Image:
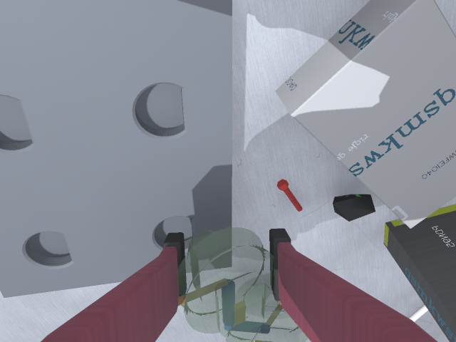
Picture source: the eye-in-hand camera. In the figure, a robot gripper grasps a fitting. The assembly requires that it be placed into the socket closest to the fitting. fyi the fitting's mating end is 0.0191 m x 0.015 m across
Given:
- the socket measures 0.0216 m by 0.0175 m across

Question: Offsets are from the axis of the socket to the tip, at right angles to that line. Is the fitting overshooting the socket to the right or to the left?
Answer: right

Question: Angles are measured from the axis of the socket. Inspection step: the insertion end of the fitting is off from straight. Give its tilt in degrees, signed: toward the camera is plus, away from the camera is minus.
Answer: 2°

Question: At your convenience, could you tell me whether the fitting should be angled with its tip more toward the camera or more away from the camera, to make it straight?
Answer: Away

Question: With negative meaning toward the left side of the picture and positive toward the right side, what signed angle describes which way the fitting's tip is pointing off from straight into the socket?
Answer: -16°

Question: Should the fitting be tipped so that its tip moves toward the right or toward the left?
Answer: Its tip should move toward the right.

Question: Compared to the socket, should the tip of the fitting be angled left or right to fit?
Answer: Right.
